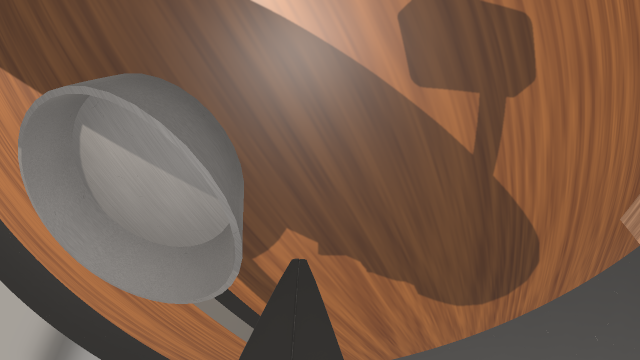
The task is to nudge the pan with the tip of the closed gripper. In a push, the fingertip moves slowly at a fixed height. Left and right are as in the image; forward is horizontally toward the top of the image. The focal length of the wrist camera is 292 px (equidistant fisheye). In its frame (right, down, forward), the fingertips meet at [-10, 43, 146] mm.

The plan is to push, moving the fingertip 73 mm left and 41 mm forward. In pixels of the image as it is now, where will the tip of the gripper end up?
[145, 198]

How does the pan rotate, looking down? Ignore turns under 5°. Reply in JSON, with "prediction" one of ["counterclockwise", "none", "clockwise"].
{"prediction": "counterclockwise"}

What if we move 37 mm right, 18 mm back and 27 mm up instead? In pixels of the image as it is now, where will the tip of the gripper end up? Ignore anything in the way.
[372, 325]

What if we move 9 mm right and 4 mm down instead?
[317, 258]

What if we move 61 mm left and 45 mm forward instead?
[164, 193]

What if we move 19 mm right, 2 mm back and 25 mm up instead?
[338, 307]
